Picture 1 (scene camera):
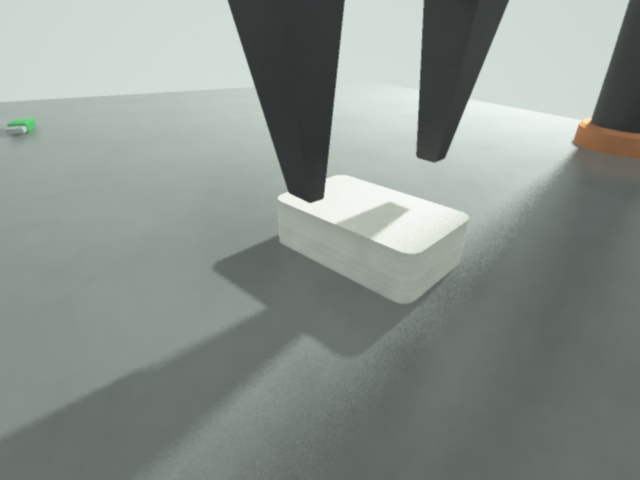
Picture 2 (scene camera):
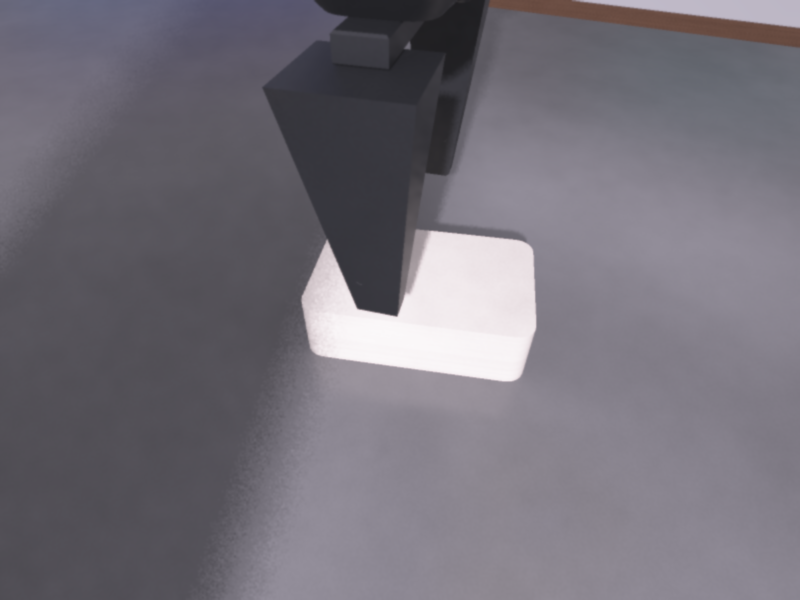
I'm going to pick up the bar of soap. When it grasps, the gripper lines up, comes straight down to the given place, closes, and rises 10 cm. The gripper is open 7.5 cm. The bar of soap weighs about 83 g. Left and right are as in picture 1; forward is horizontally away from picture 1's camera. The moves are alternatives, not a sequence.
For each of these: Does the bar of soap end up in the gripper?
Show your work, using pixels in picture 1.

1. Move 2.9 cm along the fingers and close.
Open fingertips: (312, 259) and (417, 212)
Their height above the table: 1.3 cm
Way in: clear.
The fingers overlap it by 1.1 cm from their tips.
Width at the pads: 5.3 cm
Once gripped, the pads press on it head-on.
Weight: about 83 g
Center of mass: (367, 228), 0.5 cm horizontally from the middle of where it's gripped
The pads can hold that.
Answer: Yes

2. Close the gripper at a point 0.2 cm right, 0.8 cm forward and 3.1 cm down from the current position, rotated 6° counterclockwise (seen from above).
Open fingertips: (322, 256) and (411, 207)
Their height above the table: 1.1 cm
Way in: clear.
The fingers overlap it by 1.3 cm from their tips.
Width at the pads: 5.2 cm
Once gripped, the pads press on it head-on.
Weight: about 83 g
Center of mass: (367, 228), 0.1 cm horizontally from the middle of where it's gripped
The pads can hold that.
Answer: Yes
